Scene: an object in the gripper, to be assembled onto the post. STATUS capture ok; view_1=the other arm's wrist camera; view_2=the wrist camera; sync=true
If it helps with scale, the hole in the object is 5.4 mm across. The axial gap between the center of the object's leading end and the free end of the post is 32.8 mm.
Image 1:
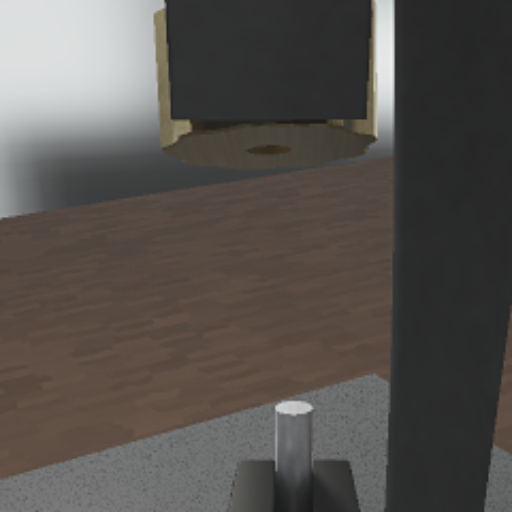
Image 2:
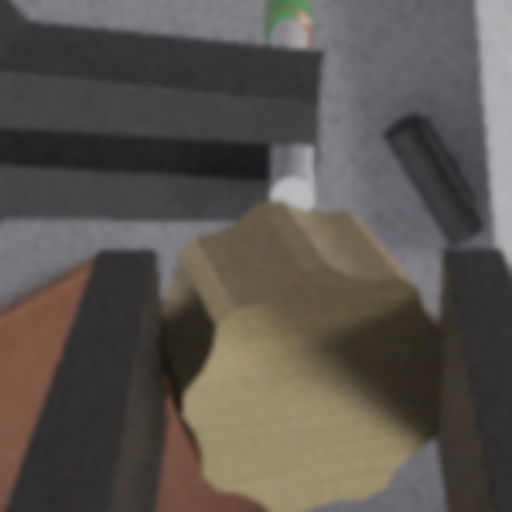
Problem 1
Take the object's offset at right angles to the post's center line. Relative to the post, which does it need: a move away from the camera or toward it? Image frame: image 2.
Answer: away

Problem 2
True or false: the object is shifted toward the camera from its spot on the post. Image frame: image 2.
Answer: True

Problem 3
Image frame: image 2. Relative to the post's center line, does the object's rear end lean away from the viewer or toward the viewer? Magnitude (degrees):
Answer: toward, 1°

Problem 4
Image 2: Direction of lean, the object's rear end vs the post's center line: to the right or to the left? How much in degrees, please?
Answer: right, 17°

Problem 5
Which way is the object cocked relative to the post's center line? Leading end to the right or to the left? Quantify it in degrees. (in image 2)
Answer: left, 17°
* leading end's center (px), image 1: [269, 150]
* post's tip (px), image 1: [293, 407]
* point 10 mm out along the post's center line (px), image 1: [293, 335]
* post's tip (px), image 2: [292, 197]
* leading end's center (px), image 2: [276, 318]
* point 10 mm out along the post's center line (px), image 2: [293, 236]
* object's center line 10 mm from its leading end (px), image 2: [308, 370]
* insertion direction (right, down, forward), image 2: [-0.02, -0.48, 0.88]
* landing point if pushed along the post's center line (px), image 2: [276, 174]
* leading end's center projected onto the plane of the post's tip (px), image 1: [272, 413]

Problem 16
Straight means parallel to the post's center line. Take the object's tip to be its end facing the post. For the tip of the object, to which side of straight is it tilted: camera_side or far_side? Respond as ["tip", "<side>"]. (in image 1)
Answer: ["tip", "camera_side"]

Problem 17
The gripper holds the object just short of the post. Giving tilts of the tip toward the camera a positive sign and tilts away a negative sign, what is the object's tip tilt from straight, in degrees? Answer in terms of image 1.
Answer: +17°
